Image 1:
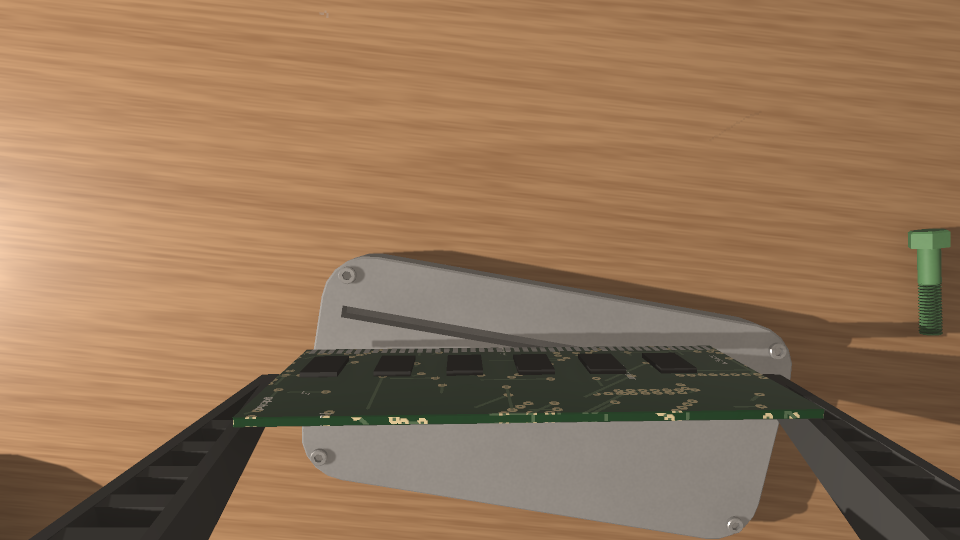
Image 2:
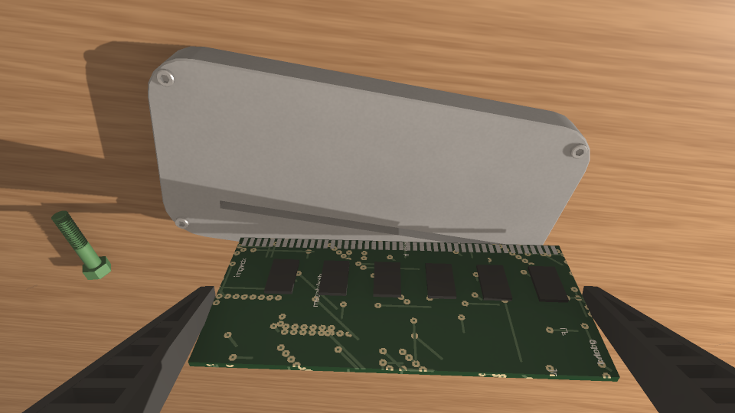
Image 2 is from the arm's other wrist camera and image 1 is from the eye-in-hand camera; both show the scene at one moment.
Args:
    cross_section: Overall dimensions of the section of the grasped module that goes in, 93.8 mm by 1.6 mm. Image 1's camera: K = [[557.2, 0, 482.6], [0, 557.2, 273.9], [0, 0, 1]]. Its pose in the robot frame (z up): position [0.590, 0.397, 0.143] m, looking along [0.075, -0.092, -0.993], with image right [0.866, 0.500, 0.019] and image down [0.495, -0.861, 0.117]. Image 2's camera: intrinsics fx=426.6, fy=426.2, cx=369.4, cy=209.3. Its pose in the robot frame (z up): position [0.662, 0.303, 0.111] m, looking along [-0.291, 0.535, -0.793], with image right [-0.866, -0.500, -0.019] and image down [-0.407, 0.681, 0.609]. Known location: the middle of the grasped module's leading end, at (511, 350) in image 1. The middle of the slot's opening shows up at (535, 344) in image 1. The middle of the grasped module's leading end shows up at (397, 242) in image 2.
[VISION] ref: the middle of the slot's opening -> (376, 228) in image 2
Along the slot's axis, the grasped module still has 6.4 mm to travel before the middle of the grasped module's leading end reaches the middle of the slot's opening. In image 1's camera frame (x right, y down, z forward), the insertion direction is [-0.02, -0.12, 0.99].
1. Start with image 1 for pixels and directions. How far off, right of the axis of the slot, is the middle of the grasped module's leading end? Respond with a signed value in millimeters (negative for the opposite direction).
-6.3
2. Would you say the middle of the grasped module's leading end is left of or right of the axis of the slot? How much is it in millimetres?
Left, 6.3 mm
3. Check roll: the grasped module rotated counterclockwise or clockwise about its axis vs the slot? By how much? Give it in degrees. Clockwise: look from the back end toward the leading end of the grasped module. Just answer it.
Counterclockwise, 10 degrees
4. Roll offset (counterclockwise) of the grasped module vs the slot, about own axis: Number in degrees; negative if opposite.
10
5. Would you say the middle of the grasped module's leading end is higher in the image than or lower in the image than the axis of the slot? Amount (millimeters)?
Higher, 0.2 mm
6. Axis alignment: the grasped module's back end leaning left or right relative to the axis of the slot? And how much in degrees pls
Right, 1 degree
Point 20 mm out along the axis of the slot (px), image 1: (545, 368)
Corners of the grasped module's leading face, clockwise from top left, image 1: (317, 349), (699, 345), (699, 352), (317, 356)
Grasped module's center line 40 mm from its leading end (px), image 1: (533, 413)
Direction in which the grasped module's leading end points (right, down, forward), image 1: [-0.04, -0.12, 0.99]
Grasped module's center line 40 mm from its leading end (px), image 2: (400, 363)
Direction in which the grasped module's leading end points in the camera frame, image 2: [0.04, -0.61, 0.79]
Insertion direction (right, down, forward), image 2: [0.02, -0.61, 0.79]
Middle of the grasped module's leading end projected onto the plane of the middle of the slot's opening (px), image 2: (397, 229)
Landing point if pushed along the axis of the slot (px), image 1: (509, 344)
